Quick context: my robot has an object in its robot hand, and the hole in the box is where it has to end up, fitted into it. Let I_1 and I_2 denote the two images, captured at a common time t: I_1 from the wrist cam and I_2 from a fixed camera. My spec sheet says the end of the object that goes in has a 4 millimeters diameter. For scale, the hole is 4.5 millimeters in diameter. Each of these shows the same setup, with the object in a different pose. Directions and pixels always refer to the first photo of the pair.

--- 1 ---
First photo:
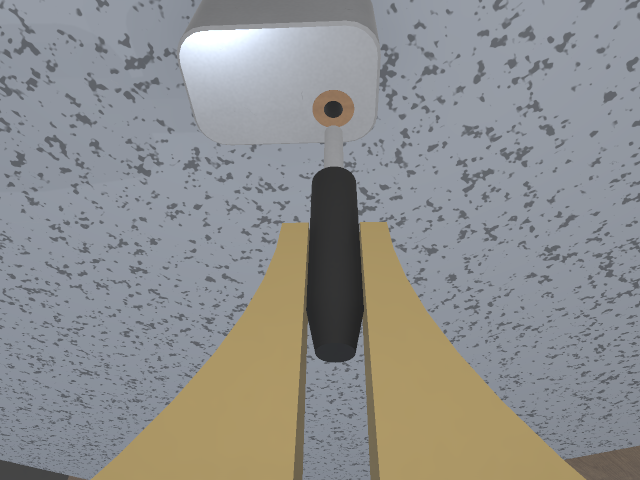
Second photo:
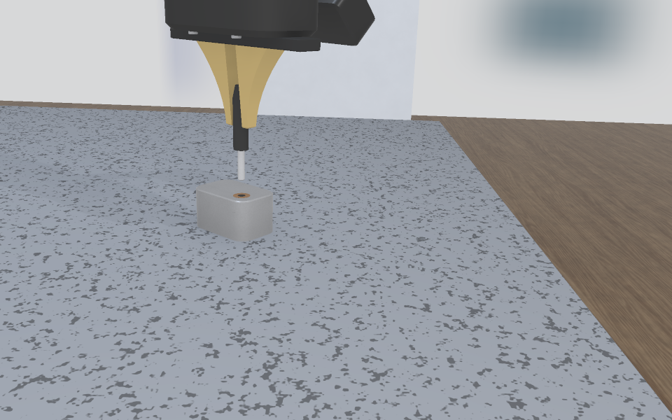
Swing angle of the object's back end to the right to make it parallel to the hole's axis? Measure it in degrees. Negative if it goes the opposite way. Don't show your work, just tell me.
0
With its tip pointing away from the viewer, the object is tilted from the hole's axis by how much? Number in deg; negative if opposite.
0
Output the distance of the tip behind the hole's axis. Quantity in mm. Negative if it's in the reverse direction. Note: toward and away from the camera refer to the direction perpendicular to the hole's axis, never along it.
0.0
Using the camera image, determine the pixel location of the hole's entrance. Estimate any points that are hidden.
[333, 109]

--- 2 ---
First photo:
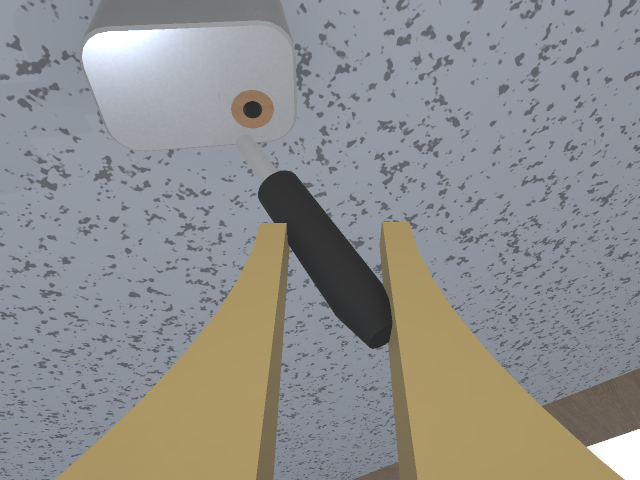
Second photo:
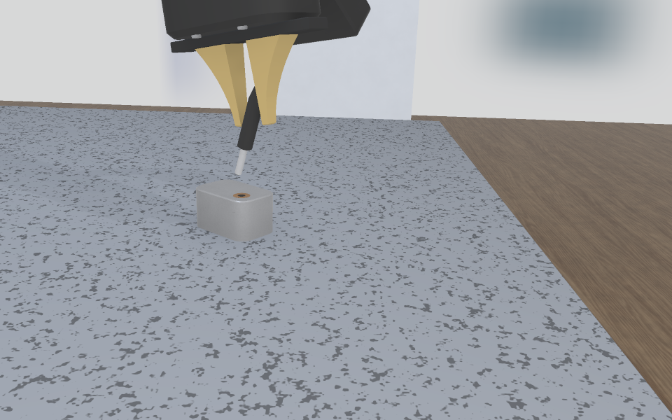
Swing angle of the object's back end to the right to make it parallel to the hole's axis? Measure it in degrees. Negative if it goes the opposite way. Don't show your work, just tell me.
-19
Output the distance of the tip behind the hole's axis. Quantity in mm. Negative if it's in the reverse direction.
0.1
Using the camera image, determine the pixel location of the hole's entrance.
[252, 109]
